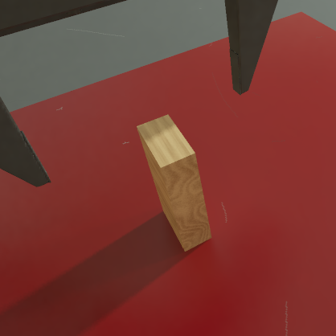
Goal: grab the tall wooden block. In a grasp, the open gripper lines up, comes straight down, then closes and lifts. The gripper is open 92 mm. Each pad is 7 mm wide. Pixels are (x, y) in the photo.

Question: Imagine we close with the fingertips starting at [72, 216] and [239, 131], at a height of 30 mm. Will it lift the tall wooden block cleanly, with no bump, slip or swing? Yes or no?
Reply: Yes
